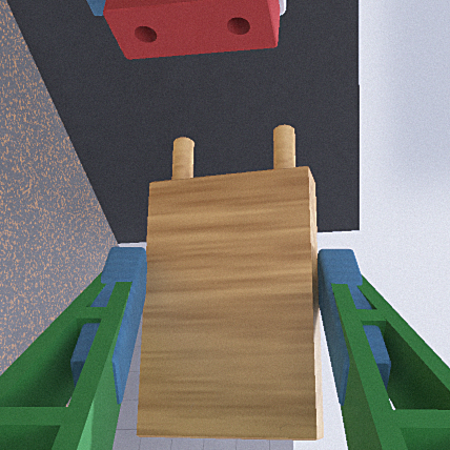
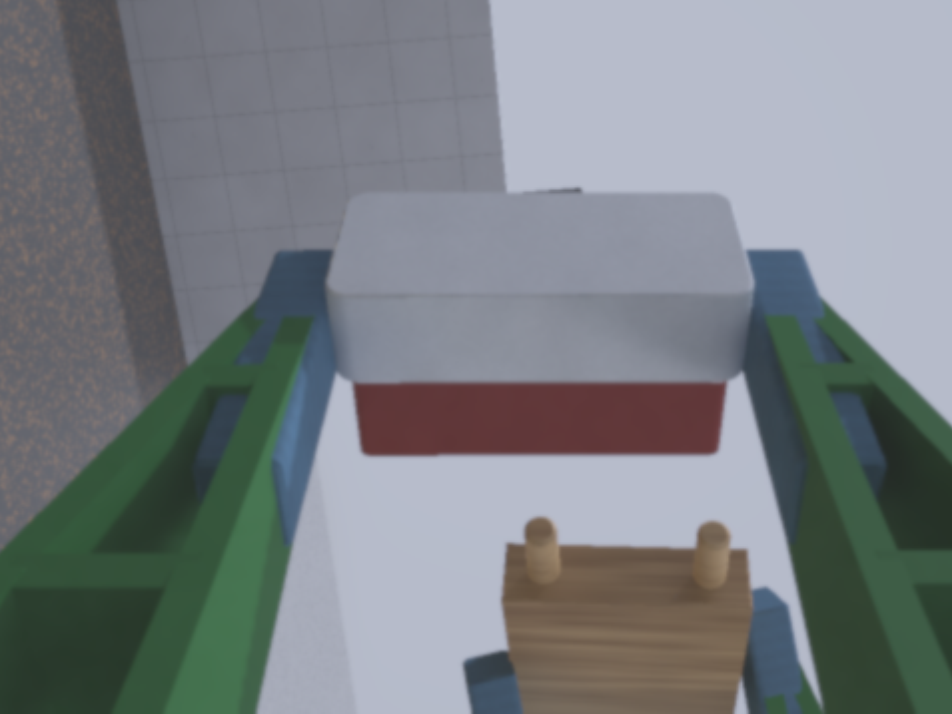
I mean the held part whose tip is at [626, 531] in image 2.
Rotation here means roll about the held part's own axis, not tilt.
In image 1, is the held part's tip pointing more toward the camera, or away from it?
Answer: away
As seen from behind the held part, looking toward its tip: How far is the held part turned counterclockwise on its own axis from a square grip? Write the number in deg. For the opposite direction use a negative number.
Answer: 16
